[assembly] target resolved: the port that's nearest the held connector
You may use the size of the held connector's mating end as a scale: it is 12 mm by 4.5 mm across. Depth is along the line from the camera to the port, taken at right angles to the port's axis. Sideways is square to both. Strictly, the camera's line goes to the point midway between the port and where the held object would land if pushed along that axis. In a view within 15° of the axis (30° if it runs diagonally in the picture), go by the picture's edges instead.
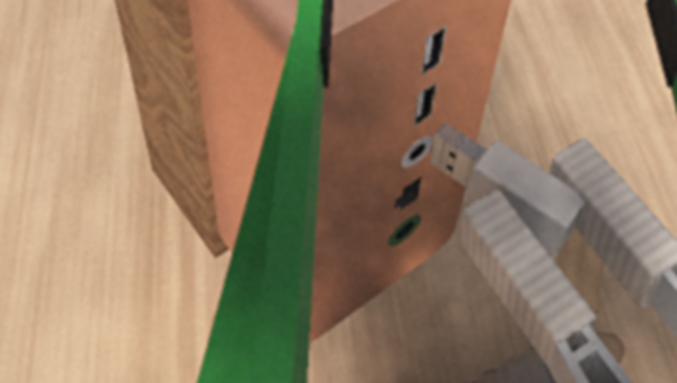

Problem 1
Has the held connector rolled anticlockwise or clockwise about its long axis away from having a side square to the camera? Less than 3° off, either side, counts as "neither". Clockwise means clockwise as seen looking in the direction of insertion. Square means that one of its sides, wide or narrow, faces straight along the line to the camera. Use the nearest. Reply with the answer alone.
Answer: clockwise
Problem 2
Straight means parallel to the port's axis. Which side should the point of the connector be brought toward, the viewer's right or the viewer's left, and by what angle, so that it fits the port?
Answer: The viewer's right, 12°
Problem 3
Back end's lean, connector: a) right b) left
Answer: a
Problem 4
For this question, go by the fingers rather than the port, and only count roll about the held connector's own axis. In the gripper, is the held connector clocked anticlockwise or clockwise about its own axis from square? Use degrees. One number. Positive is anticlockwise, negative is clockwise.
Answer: -9
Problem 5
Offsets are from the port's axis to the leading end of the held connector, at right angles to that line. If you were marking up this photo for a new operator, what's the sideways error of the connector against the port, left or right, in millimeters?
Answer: Left, 4 mm
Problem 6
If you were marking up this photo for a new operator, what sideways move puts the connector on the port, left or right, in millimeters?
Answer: Right, 4 mm
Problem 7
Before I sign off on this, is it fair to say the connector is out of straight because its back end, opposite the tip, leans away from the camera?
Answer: Yes
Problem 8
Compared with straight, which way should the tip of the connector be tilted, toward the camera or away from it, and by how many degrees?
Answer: Away from the camera, 7°
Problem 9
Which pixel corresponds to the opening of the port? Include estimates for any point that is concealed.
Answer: [425, 104]
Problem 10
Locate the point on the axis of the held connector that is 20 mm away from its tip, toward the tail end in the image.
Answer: [508, 189]
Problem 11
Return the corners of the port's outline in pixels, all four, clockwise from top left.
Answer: [419, 93], [435, 83], [430, 115], [414, 124]
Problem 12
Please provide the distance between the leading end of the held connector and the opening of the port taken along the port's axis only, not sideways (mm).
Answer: 10 mm
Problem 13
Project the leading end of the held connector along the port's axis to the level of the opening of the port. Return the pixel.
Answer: [409, 114]
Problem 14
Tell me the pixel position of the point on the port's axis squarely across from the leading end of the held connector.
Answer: [452, 131]
